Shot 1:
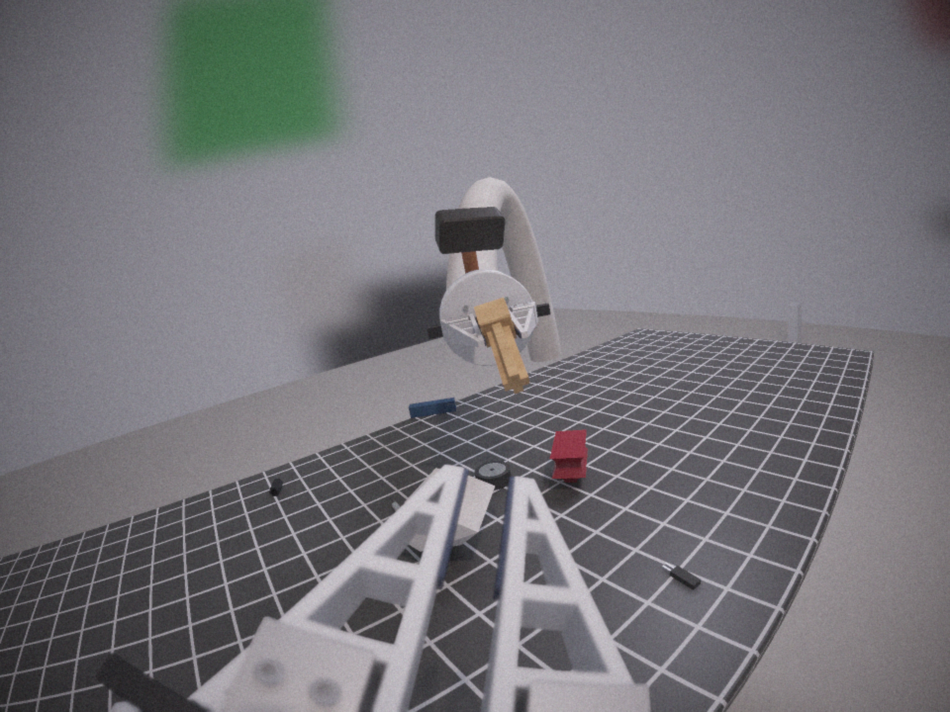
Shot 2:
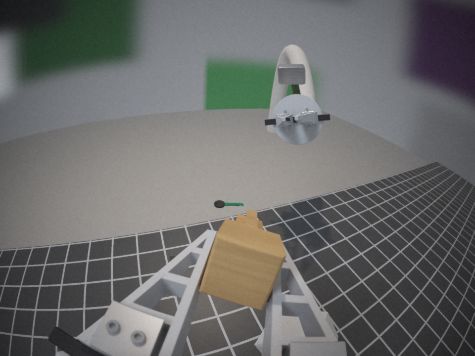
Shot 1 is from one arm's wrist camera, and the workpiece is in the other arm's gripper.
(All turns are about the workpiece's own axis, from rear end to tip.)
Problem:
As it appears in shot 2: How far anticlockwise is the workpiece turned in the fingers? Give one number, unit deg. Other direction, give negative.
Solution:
-8
